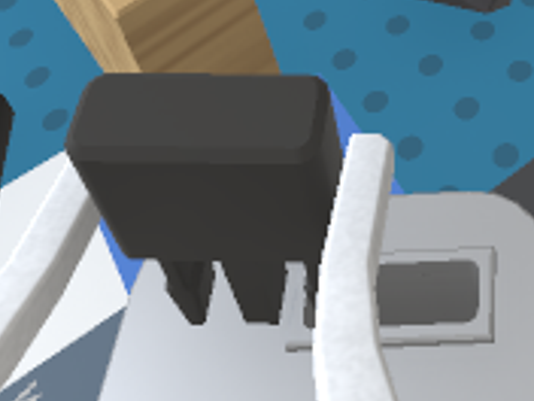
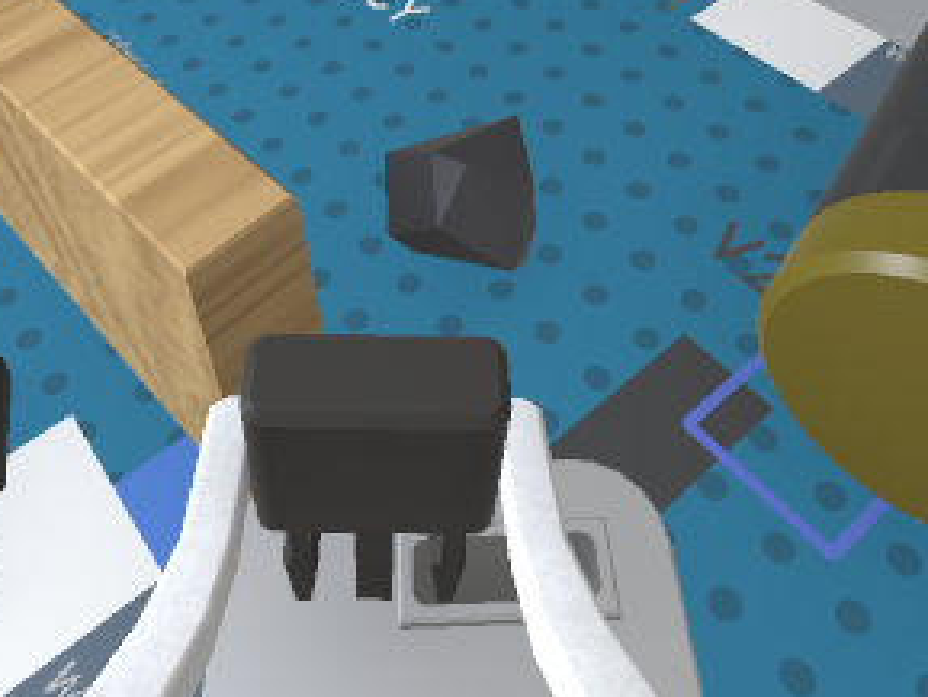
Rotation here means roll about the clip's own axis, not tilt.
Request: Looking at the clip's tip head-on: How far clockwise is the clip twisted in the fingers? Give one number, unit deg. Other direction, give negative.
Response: -1
